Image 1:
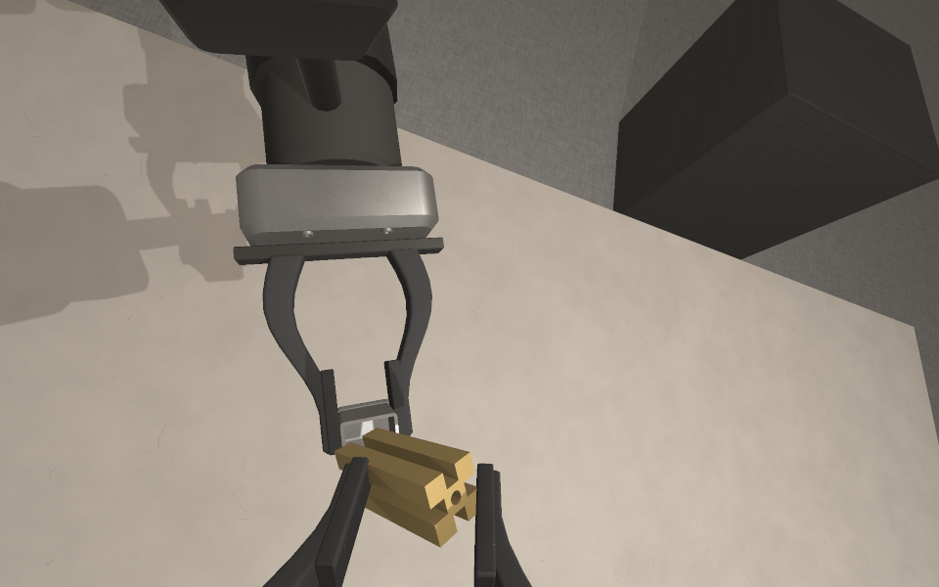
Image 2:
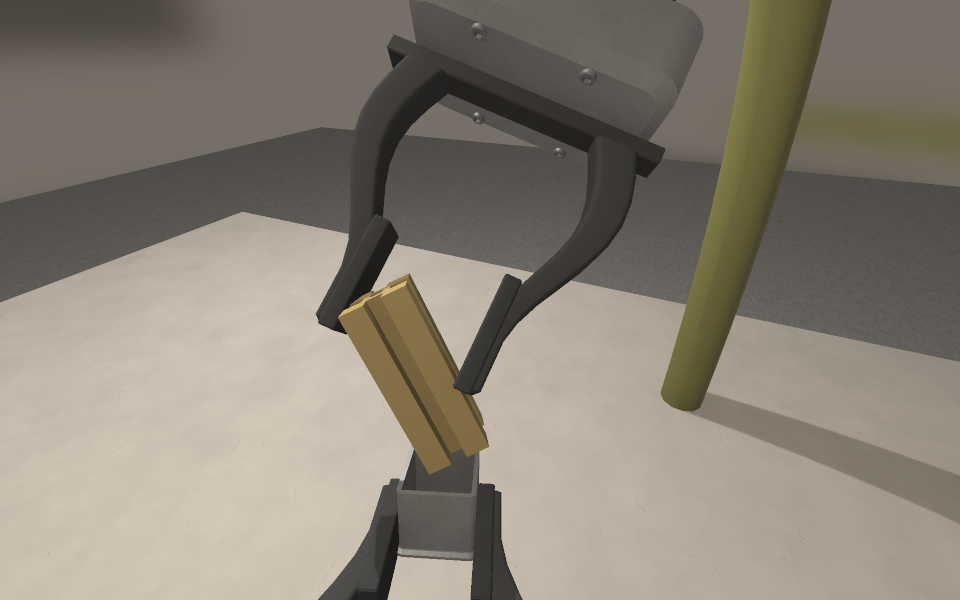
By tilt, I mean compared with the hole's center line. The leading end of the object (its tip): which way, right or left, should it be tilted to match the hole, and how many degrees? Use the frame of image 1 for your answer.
Right, 25°
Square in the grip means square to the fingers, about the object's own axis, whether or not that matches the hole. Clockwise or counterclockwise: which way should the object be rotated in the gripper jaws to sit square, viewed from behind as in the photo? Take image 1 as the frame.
Clockwise
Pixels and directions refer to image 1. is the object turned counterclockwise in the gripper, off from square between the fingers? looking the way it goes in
yes
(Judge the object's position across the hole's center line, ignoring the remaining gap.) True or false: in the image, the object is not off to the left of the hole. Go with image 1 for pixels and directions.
False
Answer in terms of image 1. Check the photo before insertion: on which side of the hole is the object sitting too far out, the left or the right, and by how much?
The left, 5.5 mm
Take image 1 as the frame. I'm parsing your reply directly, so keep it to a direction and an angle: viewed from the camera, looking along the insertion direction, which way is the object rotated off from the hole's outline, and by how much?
counterclockwise 10°
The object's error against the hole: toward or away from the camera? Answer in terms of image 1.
Away
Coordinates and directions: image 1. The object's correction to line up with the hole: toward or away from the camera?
Toward
